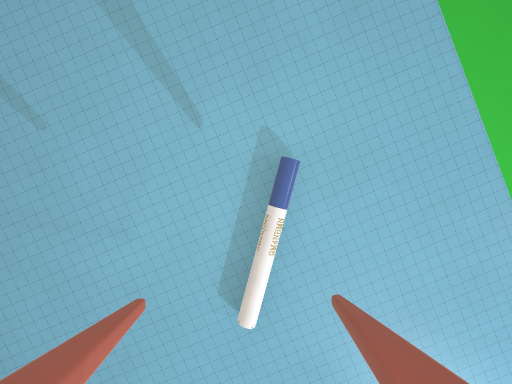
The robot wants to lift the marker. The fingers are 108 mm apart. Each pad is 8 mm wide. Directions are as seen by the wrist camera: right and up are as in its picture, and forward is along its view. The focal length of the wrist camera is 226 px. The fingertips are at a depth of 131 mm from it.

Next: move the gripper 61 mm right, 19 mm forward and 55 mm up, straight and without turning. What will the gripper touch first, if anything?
Nothing

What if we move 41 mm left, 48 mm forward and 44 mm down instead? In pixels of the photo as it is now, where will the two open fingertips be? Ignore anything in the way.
[123, 328] and [260, 326]

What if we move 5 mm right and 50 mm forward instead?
[181, 273] and [316, 270]

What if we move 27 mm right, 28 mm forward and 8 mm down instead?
[203, 295] and [356, 292]
